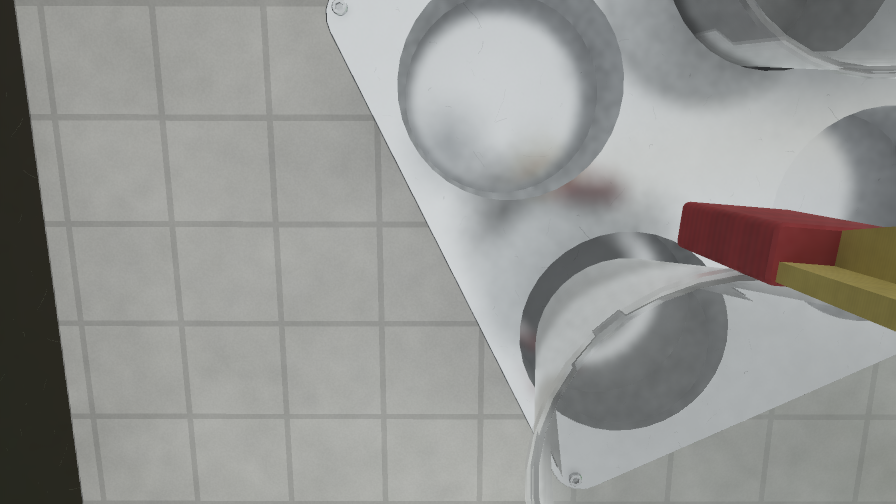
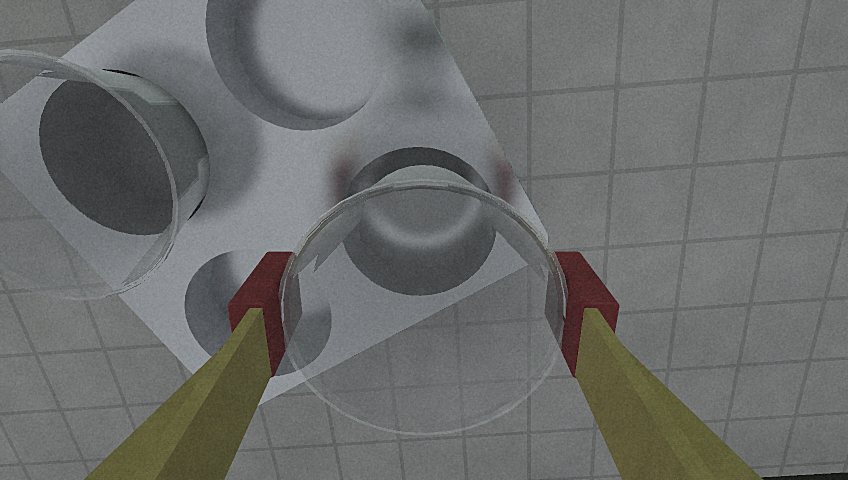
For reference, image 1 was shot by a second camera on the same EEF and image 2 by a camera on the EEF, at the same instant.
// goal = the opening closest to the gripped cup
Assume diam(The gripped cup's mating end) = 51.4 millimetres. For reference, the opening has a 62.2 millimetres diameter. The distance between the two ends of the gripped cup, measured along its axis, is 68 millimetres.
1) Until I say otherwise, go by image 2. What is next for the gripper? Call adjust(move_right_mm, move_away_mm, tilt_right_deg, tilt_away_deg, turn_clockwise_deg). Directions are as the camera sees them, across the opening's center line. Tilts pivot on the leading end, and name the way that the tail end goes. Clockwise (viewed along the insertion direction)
adjust(-2.0, -0.8, 0, 0, 0)
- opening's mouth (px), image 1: x=623, y=334
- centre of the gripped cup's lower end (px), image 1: x=622, y=343
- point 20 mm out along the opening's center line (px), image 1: x=647, y=360
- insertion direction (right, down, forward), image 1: [0.00, -0.19, 0.98]
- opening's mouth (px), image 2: x=418, y=225
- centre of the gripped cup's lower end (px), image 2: x=423, y=230
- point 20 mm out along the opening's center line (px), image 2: x=417, y=245
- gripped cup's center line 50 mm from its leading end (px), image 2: x=423, y=289
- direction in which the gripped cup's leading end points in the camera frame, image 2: [0.00, -0.38, 0.93]
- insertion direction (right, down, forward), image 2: [0.00, -0.38, 0.93]
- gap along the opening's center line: 0.0026 m
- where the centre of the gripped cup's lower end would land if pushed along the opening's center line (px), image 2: x=423, y=227
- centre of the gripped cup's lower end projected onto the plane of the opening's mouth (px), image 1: x=620, y=340
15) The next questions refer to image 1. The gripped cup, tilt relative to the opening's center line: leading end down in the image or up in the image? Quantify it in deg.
0°
